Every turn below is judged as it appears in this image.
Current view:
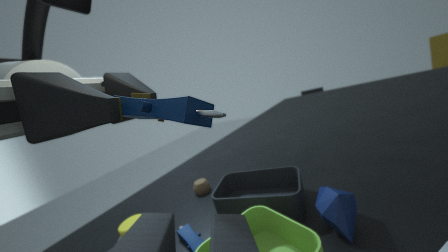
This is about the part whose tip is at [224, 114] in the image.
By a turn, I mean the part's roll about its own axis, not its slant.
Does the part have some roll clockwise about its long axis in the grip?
Yes
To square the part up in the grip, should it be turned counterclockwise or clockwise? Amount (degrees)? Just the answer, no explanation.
19.0 degrees counterclockwise
